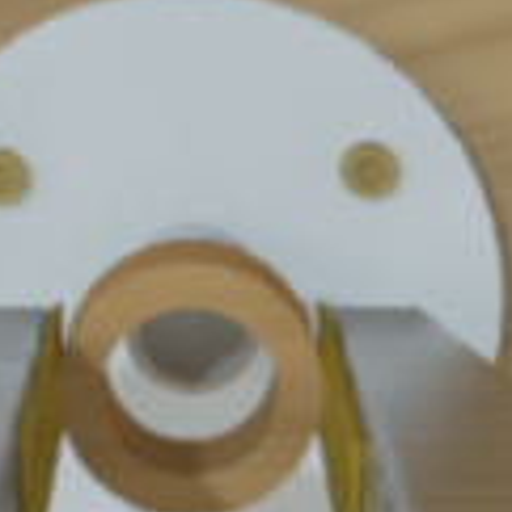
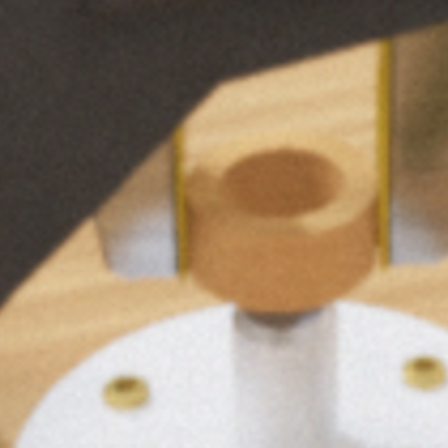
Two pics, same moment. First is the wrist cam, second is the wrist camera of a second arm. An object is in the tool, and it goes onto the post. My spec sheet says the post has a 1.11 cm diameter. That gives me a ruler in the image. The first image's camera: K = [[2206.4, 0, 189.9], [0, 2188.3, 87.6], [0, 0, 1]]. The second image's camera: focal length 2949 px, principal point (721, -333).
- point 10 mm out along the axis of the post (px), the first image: (192, 364)
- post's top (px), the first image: (192, 331)
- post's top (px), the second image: (284, 304)
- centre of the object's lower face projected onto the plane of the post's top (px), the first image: (190, 339)
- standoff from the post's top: 6.3 mm
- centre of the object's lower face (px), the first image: (190, 360)
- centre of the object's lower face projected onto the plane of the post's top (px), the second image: (283, 308)
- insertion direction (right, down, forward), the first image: [0.00, -0.14, 0.99]
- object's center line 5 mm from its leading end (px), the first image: (190, 377)
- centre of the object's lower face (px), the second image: (282, 257)
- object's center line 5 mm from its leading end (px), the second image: (282, 216)
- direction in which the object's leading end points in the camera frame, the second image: [-0.05, 0.92, 0.40]
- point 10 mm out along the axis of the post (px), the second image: (284, 223)
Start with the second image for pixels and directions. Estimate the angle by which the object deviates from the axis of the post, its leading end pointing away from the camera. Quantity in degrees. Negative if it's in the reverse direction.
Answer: -0.1
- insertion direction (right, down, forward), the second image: [-0.05, 0.91, 0.40]
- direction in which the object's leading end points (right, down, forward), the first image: [0.00, -0.14, 0.99]
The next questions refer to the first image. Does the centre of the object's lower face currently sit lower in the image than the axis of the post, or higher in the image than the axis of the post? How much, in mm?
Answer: lower, 0.6 mm
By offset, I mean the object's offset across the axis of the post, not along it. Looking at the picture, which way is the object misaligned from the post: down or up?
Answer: Down
